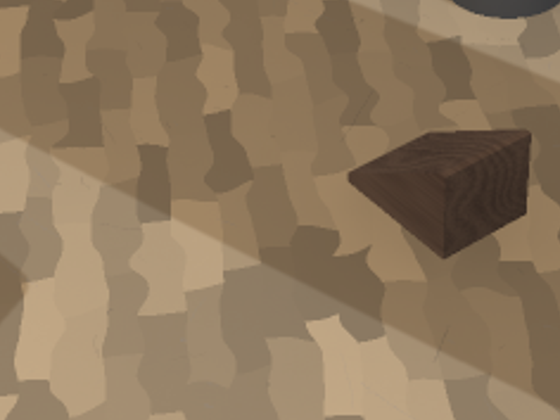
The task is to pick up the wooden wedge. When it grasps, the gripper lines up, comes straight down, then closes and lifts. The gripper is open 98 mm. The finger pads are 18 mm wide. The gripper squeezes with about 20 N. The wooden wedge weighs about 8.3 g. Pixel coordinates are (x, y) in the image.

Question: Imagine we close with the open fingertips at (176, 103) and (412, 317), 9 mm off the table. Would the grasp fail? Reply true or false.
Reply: true
